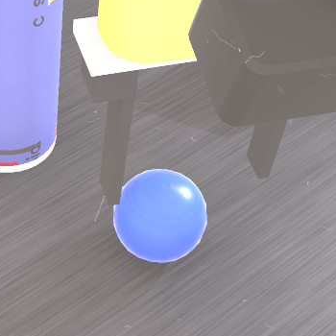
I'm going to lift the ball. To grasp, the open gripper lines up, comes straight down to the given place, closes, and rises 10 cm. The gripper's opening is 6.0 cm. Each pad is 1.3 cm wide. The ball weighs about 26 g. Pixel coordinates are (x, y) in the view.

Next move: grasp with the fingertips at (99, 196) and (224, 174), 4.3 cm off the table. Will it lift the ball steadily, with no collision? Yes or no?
No
